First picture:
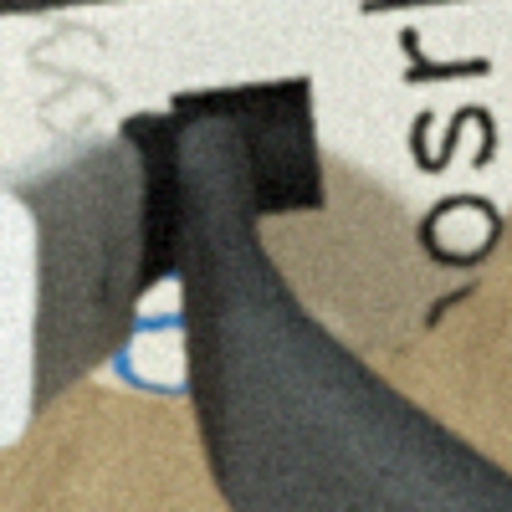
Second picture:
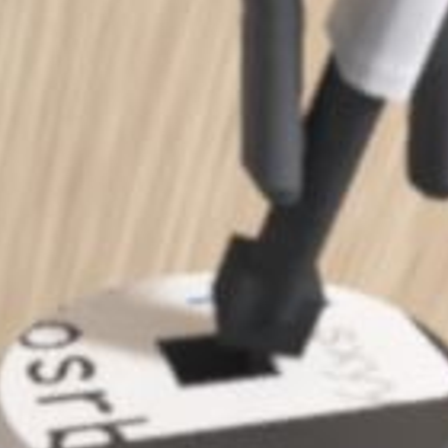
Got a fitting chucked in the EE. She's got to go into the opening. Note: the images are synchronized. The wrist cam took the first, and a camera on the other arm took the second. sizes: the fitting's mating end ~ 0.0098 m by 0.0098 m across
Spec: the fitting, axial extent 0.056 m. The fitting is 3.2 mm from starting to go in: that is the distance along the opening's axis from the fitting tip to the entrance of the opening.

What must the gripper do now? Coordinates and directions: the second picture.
Swing the fitting's back end 17° left and 7° away from the camera, pivoting on its tip. Roll it 9° counterclockwise, as seen from its back end. Move the fitting 0.0040 m left and 0.0014 m towards the camera. Then guide it straight in.
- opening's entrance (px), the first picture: (248, 151)
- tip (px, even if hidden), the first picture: (199, 171)
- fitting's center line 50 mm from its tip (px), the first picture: (8, 298)
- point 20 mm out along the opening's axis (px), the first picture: (268, 234)
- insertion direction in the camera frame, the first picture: [-0.05, -0.31, 0.95]
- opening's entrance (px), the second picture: (217, 357)
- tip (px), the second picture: (253, 327)
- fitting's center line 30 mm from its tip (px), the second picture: (353, 86)
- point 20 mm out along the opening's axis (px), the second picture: (220, 187)
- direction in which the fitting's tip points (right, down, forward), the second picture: [-0.34, 0.72, 0.60]
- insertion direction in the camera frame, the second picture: [-0.05, 0.84, 0.54]
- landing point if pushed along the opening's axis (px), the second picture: (253, 352)
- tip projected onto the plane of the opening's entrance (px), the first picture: (197, 159)
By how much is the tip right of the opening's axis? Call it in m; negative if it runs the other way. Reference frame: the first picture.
-0.0043
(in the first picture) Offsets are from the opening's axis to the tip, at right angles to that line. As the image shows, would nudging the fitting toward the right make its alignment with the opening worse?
No
